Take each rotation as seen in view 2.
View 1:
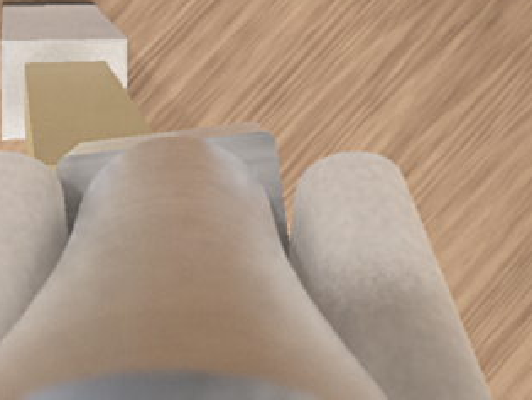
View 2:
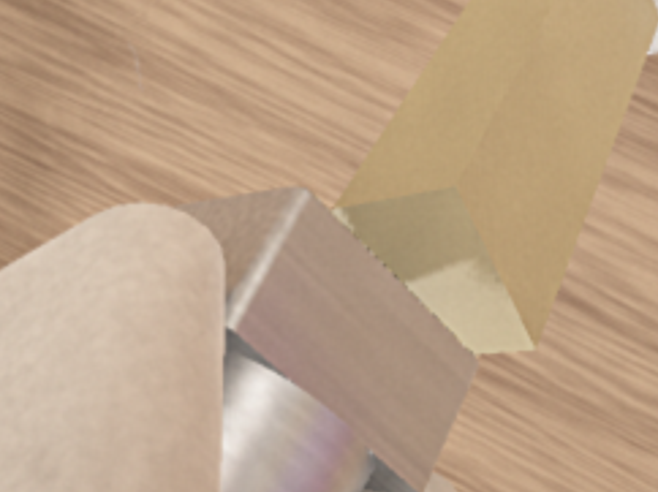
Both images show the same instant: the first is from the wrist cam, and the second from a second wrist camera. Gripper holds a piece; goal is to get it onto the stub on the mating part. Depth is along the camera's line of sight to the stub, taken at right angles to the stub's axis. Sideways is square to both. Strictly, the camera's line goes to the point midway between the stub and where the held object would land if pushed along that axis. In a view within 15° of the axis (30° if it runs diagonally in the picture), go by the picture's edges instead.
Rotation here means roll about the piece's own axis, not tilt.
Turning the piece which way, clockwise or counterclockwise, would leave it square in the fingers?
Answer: Clockwise
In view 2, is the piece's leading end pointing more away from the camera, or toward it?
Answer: Away
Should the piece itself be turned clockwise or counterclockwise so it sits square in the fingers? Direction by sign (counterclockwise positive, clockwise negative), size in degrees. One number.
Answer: -7
